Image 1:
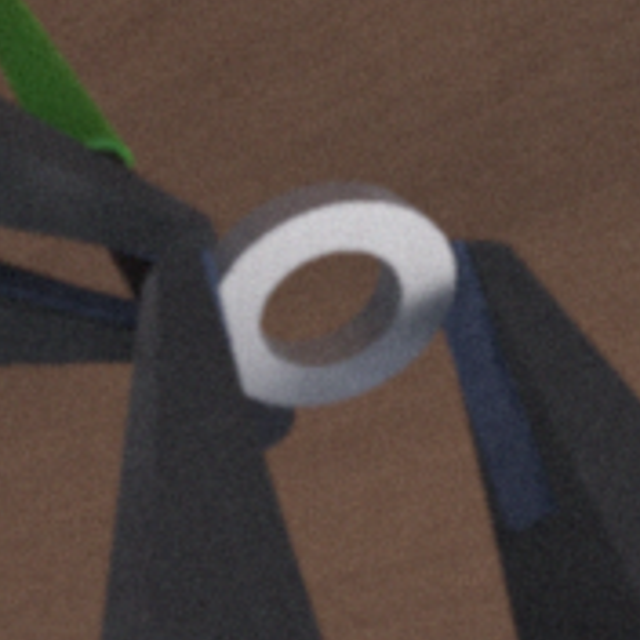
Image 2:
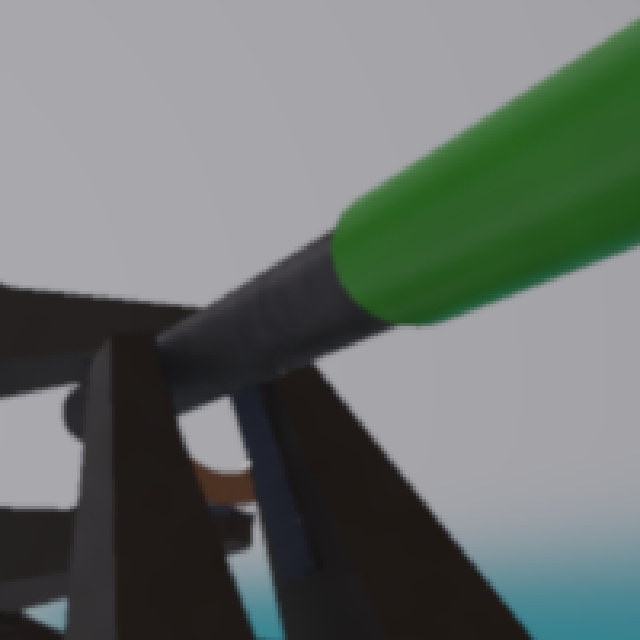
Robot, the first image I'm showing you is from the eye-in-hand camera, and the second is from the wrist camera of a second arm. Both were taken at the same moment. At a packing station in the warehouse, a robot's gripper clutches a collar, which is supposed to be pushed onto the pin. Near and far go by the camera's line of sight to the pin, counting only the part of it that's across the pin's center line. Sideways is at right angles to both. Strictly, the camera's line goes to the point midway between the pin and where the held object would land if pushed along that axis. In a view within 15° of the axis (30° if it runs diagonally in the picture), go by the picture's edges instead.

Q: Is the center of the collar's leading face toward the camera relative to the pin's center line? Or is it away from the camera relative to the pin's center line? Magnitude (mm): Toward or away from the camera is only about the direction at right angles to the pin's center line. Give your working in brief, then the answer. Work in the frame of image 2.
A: Image 2: leading end at (225, 424), pin at (95, 414)
Image 1: leading end at (309, 284), pin at (252, 423)
Let g be the gap along the axis, d the offset away from image 2's camera, and s the offset downward in image 2
s ≈ 7.7 mm
In image 2 it looks -13.6 mm out along the axis: 0.39 g - 0.92 d + 0.07 s = -13.6
In image 1 it looks -9.0 mm out along the axis: 0.7 g - 0.3 d - 0.65 s = -9.0
Solving: g = 1.1 mm, d = 15.8 mm
Answer: 15.8 mm away
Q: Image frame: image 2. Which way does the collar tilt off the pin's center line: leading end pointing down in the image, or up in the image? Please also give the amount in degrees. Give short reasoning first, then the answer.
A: Leading end at (225, 424)
10 mm back along its center line: (190, 436)
If it were straight, that would be at (190, 436)
The difference has a component of 0.0 px up in the image
At about 7.21 px/mm, that's 0.0 / 7.21 = 0.0 mm
Its rear end leans asin(0.0 / 10) = 0° that way
Answer: 0 deg
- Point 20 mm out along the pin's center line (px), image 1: (338, 563)
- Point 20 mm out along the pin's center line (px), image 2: (46, 438)
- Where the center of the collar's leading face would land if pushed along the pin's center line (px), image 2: (228, 422)
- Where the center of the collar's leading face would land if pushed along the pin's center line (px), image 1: (304, 279)
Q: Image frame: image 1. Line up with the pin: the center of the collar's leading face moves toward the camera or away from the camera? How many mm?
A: 12.9 mm away
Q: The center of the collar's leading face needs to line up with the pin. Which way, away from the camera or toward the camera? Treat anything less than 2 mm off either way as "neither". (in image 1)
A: Away
